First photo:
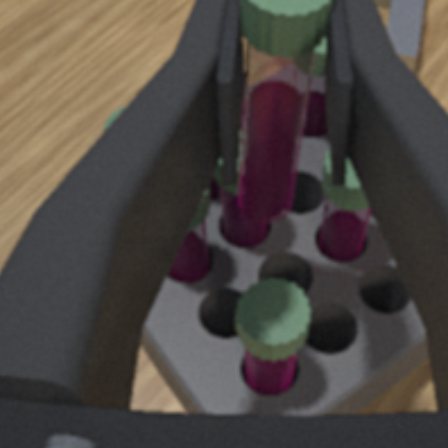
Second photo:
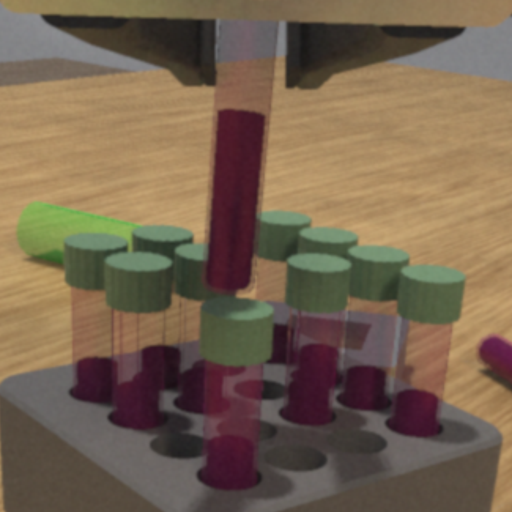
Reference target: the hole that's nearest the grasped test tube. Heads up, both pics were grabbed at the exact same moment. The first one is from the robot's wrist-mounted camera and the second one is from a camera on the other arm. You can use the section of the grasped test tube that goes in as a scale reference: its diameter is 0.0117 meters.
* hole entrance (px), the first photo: (285, 275)
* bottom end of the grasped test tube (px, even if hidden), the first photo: (264, 203)
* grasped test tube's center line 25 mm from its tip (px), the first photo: (271, 137)
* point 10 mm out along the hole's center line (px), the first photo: (287, 258)
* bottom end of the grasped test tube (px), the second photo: (227, 287)
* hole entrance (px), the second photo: (246, 429)
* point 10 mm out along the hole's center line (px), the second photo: (248, 388)
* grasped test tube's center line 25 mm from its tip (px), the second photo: (237, 171)
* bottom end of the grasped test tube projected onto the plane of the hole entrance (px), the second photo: (221, 424)
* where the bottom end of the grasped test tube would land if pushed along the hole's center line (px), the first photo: (263, 267)

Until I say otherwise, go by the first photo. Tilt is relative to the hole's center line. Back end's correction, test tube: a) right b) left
b

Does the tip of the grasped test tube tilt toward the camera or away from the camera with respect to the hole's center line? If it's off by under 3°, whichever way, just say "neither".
neither

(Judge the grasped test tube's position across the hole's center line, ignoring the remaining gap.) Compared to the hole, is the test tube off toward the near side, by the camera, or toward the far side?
Toward the far side, 2.1 mm.

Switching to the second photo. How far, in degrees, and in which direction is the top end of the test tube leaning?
2.1° to the right

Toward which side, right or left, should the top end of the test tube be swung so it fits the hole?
left
